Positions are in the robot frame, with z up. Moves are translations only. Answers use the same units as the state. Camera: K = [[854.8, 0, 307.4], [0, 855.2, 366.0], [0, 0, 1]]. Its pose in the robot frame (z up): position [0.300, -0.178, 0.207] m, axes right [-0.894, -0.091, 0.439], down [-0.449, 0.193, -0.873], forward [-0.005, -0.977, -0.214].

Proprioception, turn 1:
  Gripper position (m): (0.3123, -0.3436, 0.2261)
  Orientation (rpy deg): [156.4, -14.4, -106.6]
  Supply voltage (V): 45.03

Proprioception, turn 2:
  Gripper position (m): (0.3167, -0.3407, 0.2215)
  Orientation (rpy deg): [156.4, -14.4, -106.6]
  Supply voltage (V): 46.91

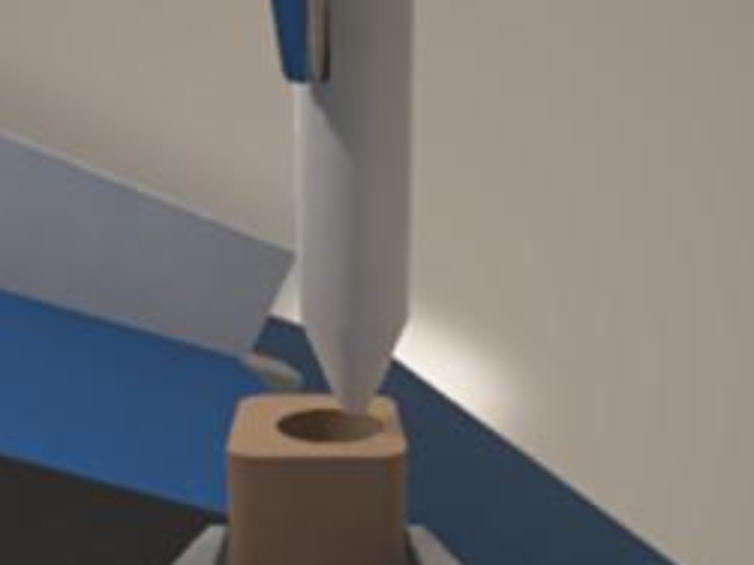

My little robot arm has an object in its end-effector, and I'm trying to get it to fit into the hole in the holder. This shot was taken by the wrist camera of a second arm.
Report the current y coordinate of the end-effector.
-0.3407 m
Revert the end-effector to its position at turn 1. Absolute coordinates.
(0.3123, -0.3436, 0.2261)
